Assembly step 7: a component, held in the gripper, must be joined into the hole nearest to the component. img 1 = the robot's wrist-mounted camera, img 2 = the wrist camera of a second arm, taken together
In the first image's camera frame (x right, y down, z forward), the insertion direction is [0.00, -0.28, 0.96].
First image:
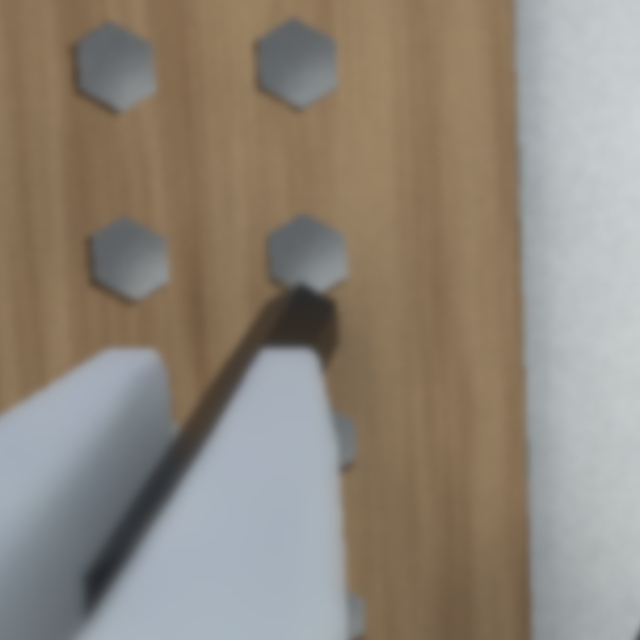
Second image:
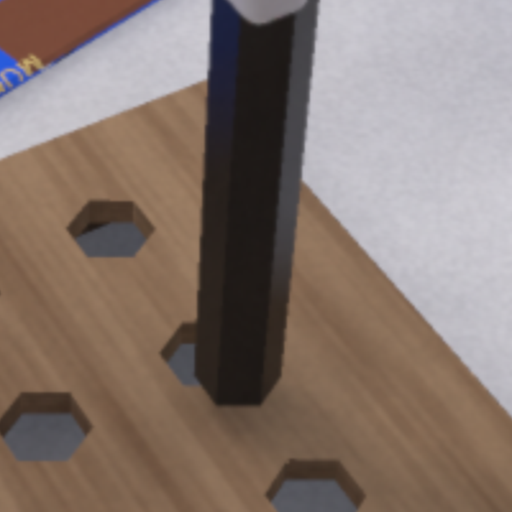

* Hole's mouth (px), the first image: (306, 258)
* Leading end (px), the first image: (303, 321)
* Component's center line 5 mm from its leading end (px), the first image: (294, 335)
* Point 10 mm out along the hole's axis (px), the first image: (289, 284)
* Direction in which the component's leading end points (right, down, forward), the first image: [0.00, -0.28, 0.96]
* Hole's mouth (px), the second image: (206, 353)
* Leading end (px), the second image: (237, 379)
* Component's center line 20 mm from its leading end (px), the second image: (251, 189)
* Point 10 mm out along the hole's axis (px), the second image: (211, 265)
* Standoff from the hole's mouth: 2.0 mm
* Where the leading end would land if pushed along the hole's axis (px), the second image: (235, 396)
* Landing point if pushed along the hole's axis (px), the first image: (306, 315)
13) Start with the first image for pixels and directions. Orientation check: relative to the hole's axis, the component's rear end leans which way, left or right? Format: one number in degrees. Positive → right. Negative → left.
0
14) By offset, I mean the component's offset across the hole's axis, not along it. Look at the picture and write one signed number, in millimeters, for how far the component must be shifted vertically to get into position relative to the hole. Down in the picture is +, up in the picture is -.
-4.5 mm
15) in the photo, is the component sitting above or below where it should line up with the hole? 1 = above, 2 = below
2
